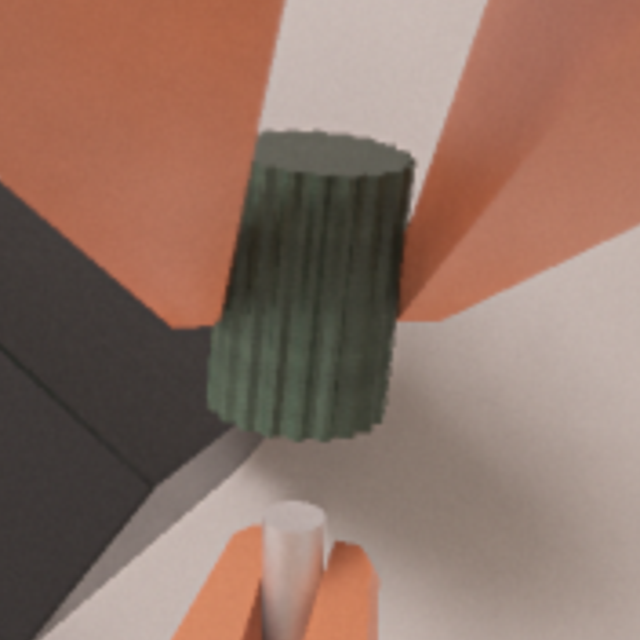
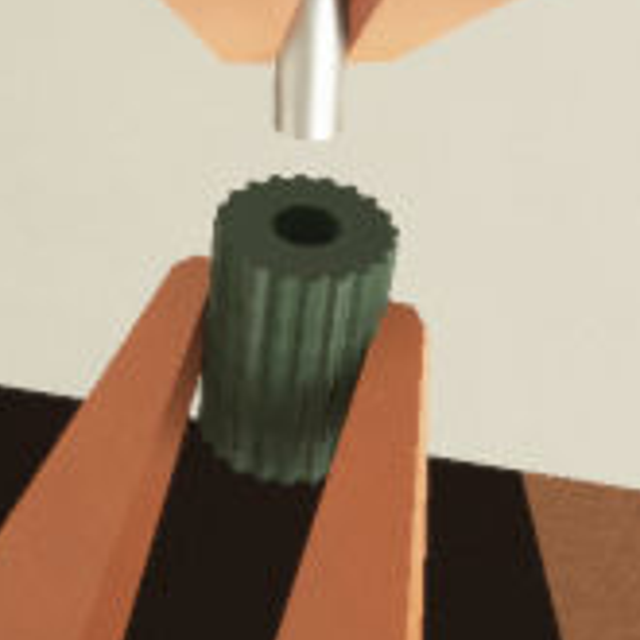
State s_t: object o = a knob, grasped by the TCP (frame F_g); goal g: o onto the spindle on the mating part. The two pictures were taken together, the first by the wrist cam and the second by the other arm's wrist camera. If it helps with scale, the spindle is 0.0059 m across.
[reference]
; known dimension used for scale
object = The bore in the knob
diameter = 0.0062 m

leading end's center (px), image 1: (296, 405)
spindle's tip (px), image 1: (294, 516)
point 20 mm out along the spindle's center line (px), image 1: (298, 316)
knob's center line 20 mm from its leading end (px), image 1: (317, 190)
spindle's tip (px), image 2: (307, 123)
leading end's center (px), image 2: (306, 225)
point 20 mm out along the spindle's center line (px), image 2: (299, 318)
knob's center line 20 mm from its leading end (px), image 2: (285, 397)
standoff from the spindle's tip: 11 mm
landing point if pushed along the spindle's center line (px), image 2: (311, 117)
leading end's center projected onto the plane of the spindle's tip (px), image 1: (293, 510)
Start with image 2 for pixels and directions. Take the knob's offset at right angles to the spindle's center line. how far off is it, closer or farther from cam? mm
farther, 1 mm
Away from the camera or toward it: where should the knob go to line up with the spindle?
Toward it
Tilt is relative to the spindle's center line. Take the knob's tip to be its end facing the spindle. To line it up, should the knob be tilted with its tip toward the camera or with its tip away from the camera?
Tilt it 3° with its tip away from the camera.
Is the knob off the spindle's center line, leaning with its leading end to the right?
yes
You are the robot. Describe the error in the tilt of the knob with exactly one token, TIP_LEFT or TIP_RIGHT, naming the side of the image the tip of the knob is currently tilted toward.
TIP_RIGHT
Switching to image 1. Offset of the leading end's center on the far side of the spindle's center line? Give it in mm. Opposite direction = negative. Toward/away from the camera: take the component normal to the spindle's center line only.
1
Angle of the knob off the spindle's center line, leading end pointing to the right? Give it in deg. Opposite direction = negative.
-4
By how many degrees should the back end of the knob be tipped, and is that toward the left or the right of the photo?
4°, toward the left.
